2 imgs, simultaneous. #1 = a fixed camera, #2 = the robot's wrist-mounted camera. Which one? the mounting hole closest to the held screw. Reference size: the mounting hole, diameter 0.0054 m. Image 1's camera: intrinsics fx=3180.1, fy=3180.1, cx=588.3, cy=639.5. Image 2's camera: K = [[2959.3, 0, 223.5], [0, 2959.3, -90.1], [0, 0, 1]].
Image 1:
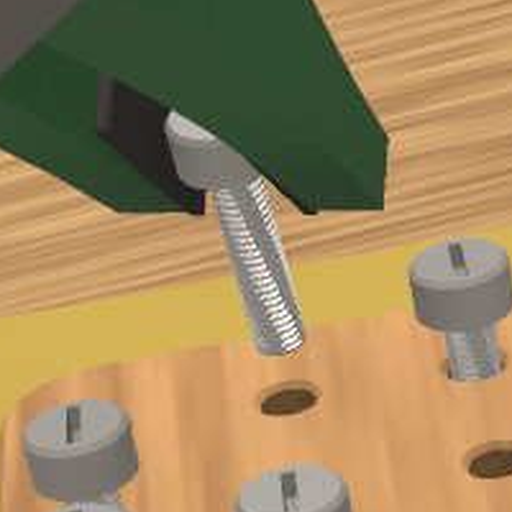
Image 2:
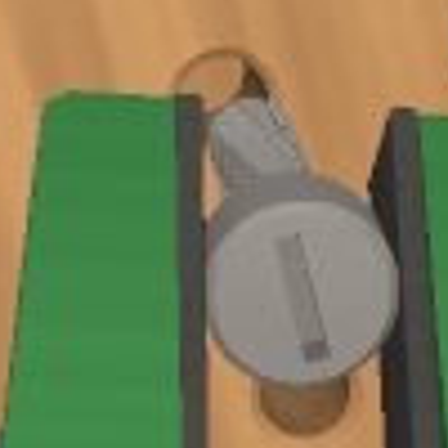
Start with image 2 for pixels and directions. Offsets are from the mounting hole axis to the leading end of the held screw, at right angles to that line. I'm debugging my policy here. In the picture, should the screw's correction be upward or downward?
Upward
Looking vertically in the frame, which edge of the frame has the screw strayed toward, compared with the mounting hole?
The bottom edge
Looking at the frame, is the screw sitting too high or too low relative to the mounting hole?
Too low
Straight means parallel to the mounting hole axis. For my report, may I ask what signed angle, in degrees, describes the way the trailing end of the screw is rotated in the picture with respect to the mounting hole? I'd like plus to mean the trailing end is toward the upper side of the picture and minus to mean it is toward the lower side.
-8°
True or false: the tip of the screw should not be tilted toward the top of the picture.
True
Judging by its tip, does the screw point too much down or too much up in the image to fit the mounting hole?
up
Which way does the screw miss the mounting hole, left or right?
right
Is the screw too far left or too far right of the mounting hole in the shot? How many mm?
Right, 0.8 mm
